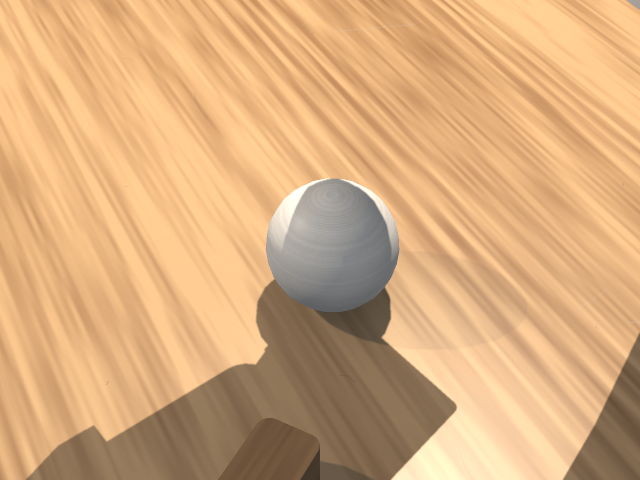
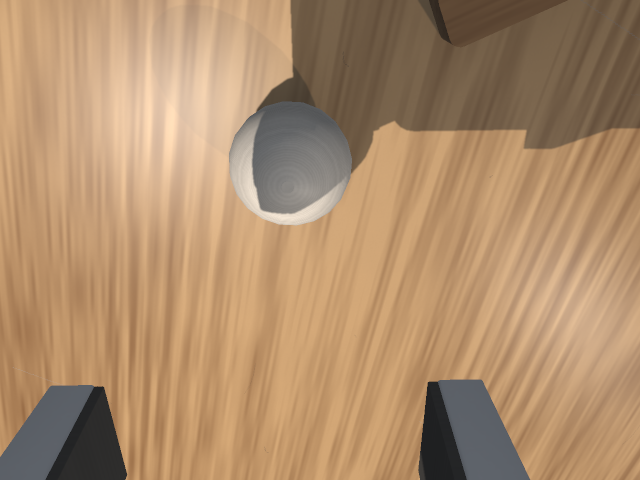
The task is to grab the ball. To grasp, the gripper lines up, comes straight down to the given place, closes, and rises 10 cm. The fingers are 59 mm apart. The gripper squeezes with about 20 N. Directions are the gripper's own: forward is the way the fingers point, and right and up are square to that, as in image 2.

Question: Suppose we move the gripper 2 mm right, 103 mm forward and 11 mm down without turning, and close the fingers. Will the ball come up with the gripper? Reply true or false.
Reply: false

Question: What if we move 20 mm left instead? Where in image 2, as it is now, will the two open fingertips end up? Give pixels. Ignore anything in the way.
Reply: (15, 433) and (320, 428)

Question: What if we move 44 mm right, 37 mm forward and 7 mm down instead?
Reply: (336, 337) and (560, 334)

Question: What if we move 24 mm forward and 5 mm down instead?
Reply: (154, 368) and (402, 364)
